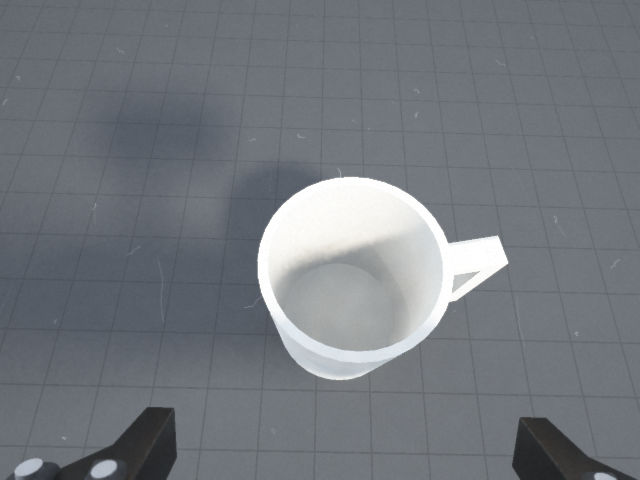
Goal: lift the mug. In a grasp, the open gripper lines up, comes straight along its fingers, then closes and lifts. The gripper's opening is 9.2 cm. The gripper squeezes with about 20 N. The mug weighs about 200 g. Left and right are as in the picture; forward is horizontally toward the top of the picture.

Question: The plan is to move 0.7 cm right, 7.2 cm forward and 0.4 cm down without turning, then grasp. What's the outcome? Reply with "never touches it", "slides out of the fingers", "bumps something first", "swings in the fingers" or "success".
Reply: never touches it

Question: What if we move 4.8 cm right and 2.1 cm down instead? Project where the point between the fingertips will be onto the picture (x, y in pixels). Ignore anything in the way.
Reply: [488, 432]

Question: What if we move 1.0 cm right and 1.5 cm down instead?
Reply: [373, 434]

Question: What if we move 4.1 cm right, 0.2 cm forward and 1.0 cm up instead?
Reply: [510, 431]

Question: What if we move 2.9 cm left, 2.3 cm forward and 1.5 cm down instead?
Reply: [251, 357]

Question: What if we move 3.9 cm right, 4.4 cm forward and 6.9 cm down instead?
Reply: [412, 323]

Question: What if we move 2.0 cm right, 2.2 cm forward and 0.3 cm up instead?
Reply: [413, 353]

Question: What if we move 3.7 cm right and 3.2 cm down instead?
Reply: [443, 430]
